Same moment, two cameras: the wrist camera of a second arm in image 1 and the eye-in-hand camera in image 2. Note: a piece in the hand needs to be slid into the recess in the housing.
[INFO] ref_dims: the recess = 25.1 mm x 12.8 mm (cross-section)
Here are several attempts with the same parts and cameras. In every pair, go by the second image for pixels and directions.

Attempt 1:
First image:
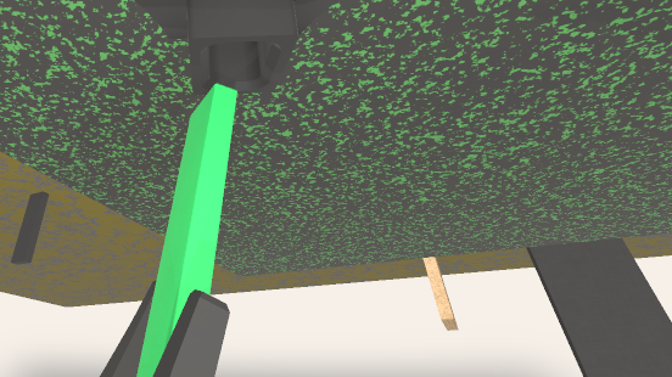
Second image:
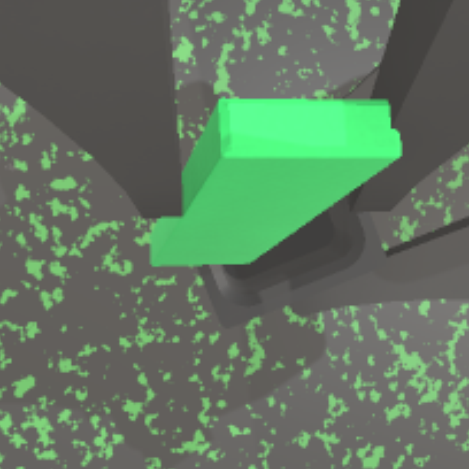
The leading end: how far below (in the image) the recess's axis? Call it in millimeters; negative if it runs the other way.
0
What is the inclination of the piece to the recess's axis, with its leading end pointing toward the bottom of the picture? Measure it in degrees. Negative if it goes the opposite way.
16
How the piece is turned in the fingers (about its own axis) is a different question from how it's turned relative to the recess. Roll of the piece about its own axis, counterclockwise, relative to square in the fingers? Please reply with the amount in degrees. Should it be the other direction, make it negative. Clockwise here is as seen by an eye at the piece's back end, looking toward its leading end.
1
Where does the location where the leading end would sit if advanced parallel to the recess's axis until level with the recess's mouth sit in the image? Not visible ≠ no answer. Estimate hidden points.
(199, 248)

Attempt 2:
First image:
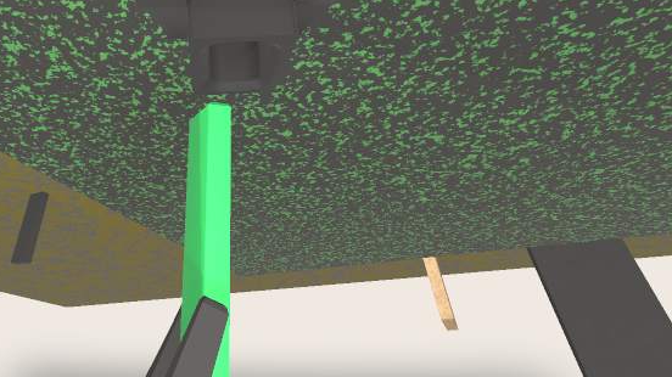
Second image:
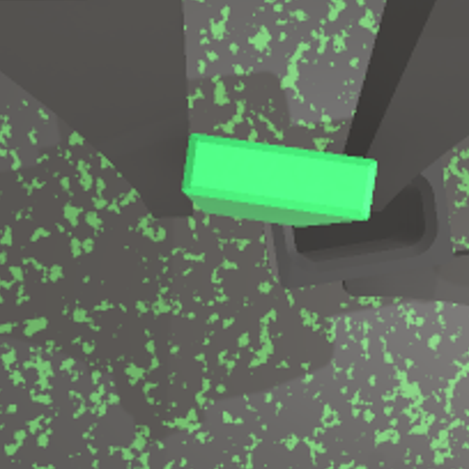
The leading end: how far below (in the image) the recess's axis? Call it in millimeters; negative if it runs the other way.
-3
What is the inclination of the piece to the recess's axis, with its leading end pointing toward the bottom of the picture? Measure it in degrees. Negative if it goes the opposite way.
4
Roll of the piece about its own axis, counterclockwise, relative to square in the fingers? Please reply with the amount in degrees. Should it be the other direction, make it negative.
-10
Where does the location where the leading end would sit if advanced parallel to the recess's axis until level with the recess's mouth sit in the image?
(253, 203)

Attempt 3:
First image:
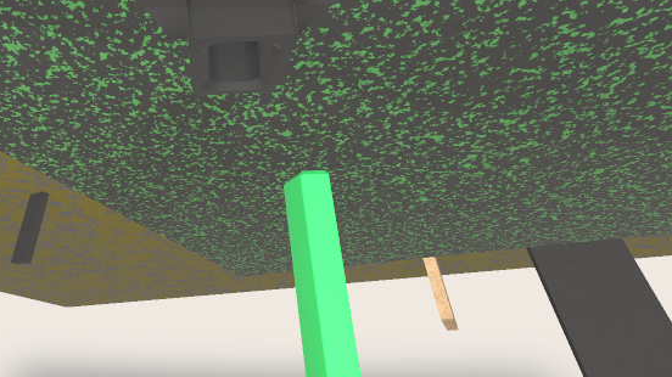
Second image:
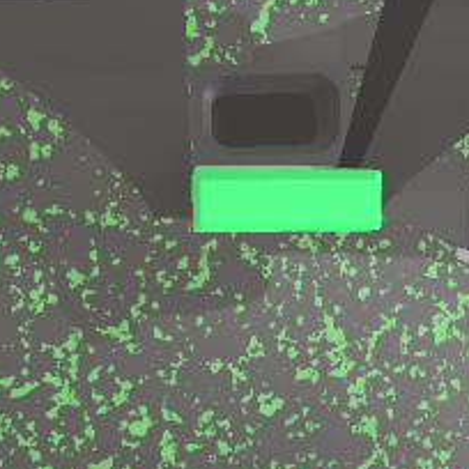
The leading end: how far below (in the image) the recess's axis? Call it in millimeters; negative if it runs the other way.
14
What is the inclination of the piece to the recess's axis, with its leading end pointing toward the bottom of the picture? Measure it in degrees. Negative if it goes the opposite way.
-1
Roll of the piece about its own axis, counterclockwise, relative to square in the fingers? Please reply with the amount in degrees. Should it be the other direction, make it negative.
-1
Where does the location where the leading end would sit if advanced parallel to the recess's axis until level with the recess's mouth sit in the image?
(239, 179)

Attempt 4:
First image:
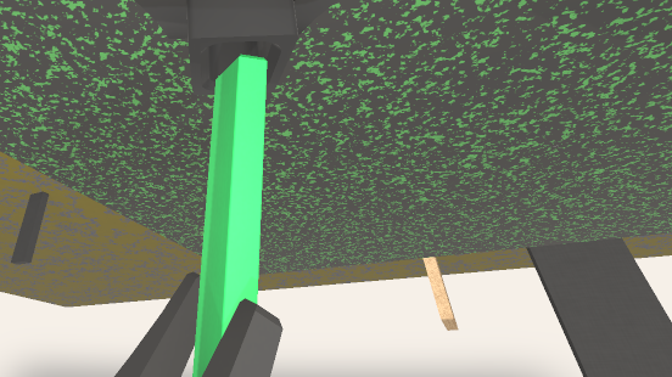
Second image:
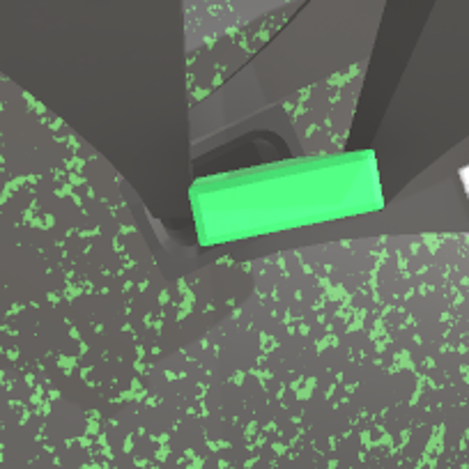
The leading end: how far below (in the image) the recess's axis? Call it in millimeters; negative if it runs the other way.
-2
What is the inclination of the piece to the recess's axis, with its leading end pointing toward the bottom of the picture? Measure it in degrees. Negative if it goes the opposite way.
4
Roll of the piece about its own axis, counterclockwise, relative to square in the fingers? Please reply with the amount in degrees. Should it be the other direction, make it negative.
10
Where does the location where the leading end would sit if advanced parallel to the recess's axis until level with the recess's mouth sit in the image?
(245, 183)

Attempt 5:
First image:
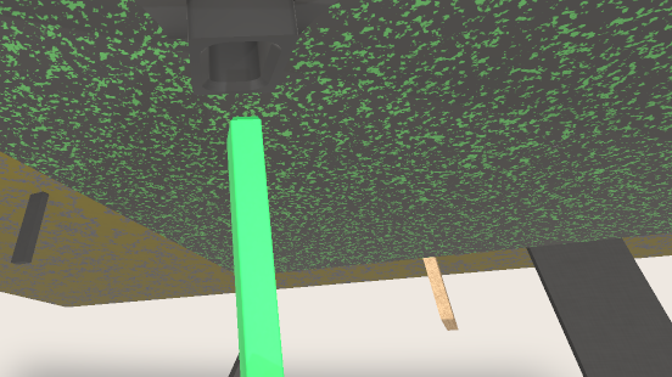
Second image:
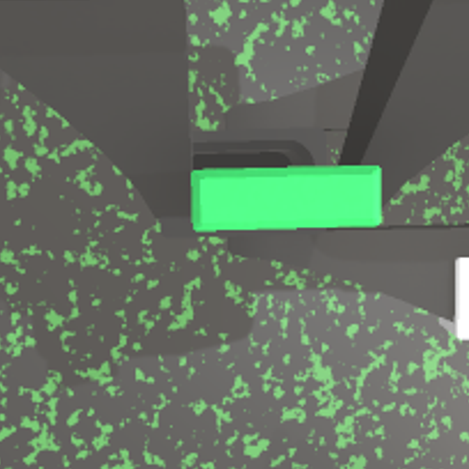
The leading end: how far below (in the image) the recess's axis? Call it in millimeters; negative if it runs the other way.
0
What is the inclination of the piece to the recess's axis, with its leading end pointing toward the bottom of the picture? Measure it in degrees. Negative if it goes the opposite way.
0
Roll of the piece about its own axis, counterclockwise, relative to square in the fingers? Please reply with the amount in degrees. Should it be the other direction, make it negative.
0
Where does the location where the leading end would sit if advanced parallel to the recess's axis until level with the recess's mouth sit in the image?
(242, 183)
